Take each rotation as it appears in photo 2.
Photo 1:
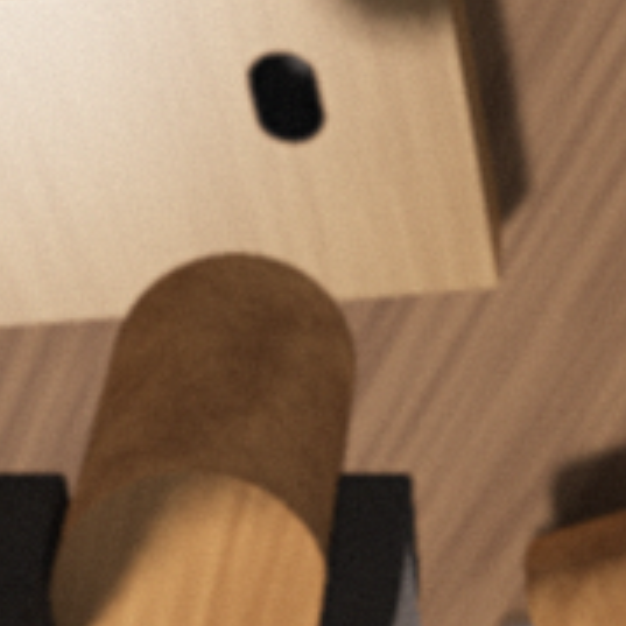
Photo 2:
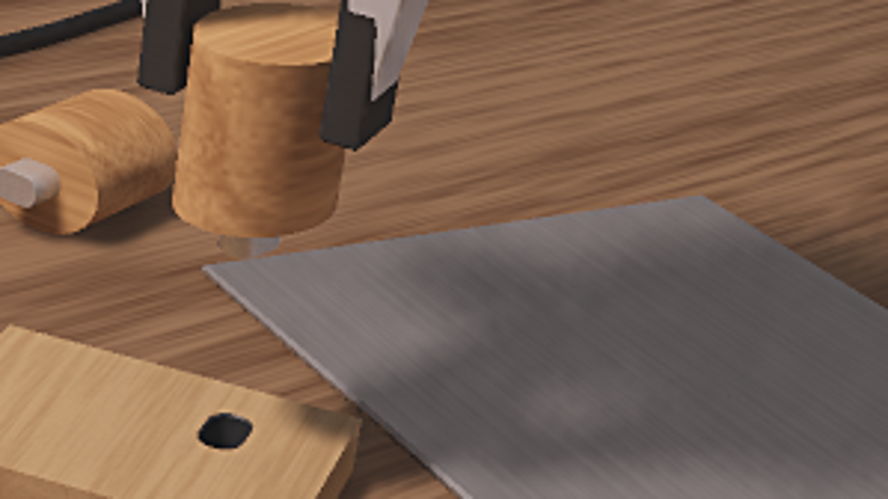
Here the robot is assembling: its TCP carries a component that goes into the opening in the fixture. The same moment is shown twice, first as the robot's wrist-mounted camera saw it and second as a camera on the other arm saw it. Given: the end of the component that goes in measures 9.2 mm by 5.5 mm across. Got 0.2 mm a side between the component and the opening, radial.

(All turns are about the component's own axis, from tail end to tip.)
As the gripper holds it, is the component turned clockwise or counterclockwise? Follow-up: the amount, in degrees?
16° clockwise
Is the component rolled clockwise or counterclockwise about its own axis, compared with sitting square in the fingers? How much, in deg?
16° clockwise
